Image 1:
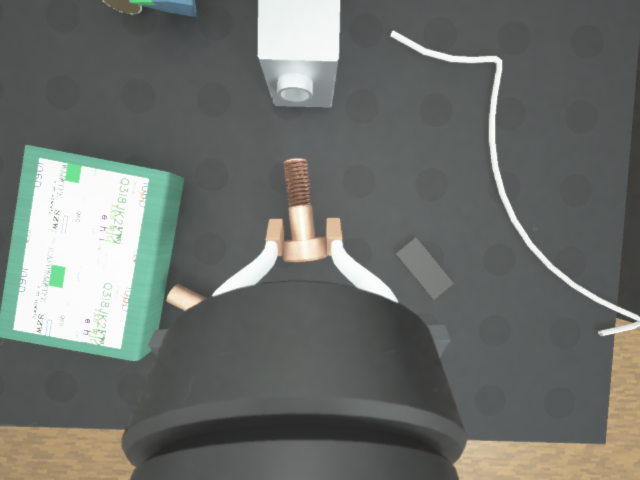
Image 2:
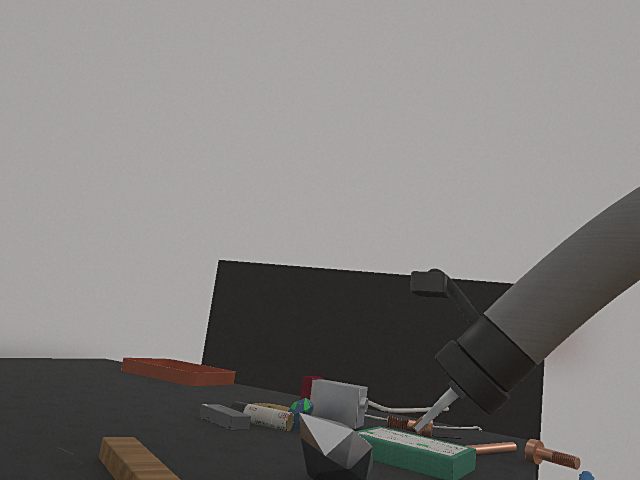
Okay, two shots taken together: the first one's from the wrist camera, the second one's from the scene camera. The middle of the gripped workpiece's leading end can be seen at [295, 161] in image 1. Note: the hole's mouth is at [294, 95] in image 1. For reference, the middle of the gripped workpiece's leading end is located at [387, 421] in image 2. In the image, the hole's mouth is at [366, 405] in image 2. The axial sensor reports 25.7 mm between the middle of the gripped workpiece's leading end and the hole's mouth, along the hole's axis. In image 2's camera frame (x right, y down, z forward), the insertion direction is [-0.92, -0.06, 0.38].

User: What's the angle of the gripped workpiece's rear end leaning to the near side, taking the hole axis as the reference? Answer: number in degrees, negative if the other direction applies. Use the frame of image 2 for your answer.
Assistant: -7
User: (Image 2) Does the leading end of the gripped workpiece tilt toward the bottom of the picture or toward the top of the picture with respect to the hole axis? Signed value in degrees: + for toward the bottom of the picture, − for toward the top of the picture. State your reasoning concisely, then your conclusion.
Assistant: Leading end at [387, 421]
30 mm back along its center line: [415, 426]
If it were straight, that would be at [414, 426]
The difference has a component of 0.4 px toward the top of the picture
At about 0.98 px/mm, that's 0.4 / 0.98 = 0.4 mm
Its rear end leans asin(0.4 / 30) = 1° that way, so its leading end points toward the bottom of the picture
Answer: 1
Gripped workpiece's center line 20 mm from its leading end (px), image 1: [299, 202]
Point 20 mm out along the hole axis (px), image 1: [294, 141]
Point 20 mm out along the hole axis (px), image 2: [383, 408]
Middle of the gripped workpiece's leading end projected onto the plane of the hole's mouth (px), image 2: [365, 417]
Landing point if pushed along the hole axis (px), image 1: [296, 107]
